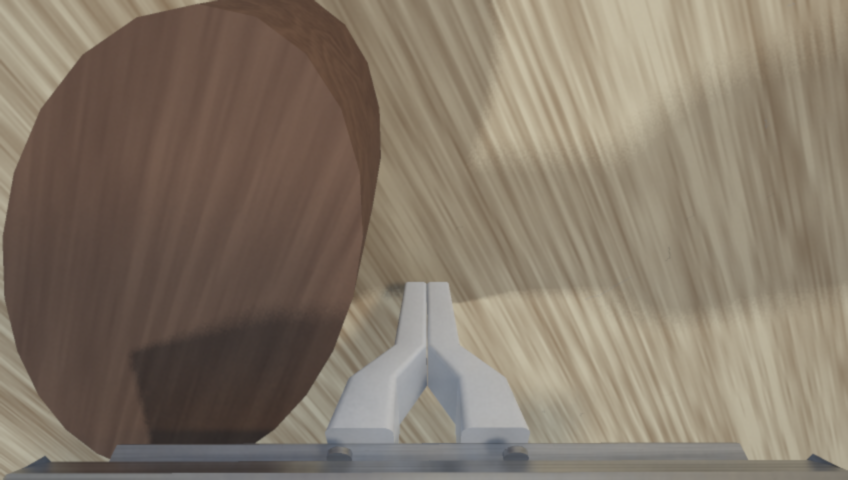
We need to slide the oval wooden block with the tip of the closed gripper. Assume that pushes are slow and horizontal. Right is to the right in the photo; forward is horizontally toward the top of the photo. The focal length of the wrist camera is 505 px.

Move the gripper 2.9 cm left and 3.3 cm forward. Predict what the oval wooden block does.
It slides, and turns counterclockwise by about 20° (seen from above).
